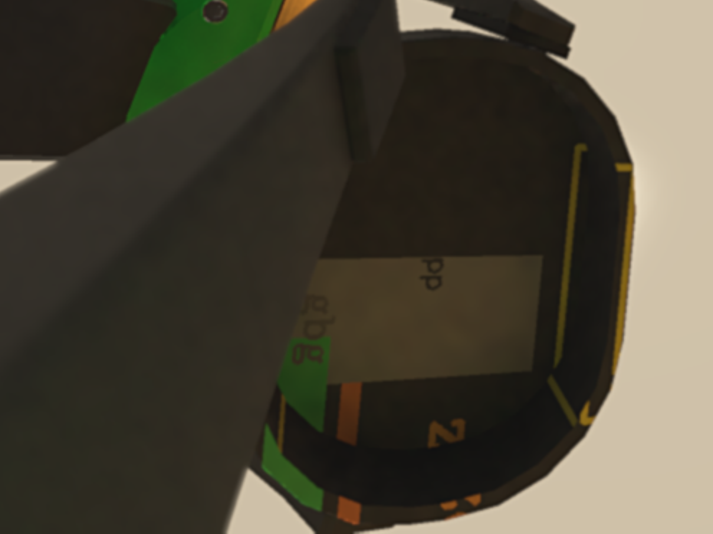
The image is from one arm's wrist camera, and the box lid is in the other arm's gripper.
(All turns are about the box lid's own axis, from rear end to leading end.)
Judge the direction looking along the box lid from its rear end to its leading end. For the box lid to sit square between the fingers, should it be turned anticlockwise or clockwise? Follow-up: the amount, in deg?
15 deg anticlockwise
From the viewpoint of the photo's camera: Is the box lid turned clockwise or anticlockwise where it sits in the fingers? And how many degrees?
15 deg anticlockwise
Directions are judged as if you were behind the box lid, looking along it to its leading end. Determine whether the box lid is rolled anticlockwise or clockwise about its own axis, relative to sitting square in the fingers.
clockwise
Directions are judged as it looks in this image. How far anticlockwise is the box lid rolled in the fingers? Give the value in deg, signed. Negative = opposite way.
15
